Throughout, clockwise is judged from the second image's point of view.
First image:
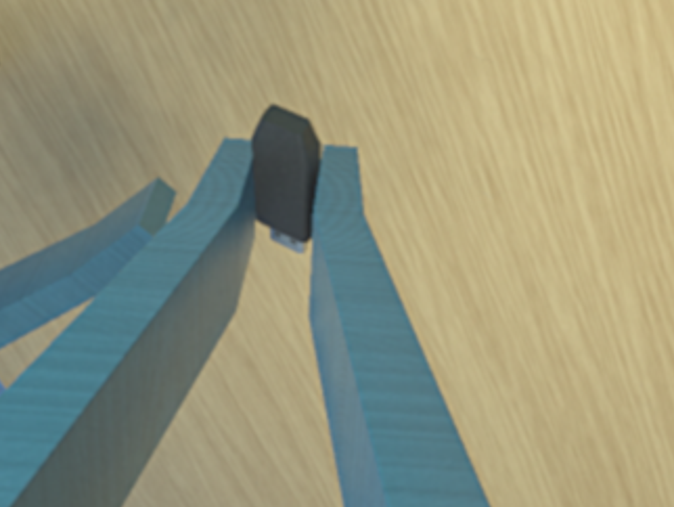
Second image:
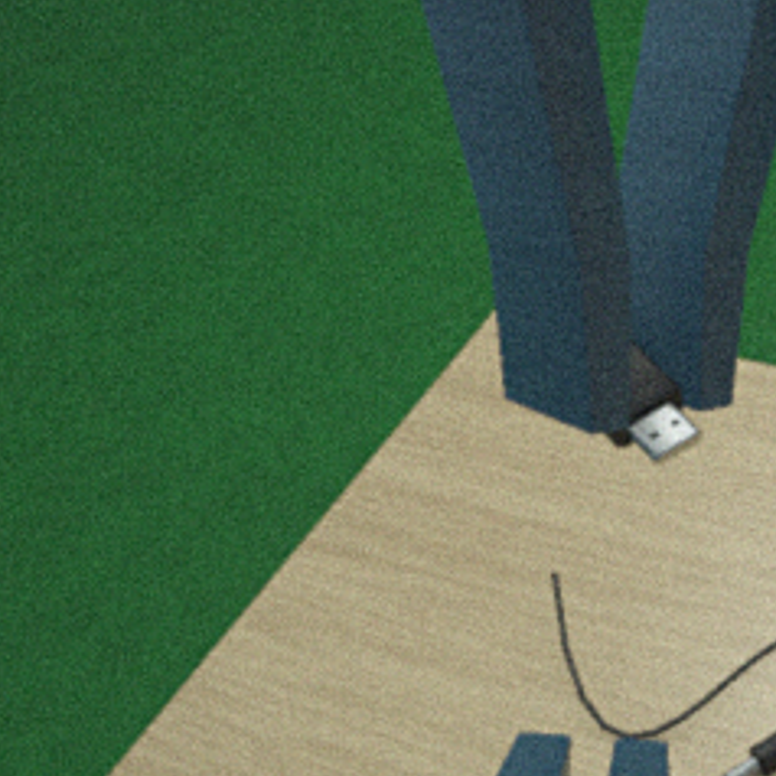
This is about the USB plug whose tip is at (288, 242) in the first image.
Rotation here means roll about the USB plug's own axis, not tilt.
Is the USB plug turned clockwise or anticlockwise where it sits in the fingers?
Anticlockwise
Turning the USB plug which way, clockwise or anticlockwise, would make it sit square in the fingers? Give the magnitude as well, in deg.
24° clockwise
